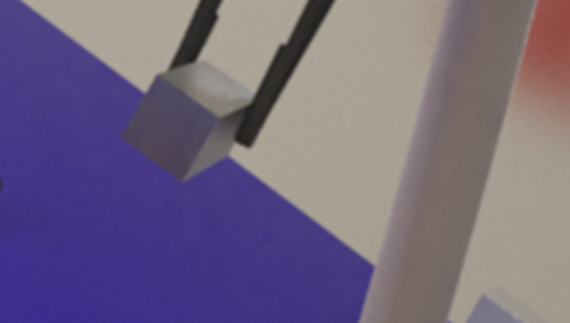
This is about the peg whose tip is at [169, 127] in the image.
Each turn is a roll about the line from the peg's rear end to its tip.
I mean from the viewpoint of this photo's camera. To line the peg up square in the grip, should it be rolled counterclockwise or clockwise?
Counterclockwise
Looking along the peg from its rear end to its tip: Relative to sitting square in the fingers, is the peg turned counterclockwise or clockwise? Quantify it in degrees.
8° counterclockwise
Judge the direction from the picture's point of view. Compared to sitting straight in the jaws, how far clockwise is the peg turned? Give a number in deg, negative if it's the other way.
8
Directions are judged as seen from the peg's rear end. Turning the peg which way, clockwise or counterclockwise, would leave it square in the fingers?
Clockwise
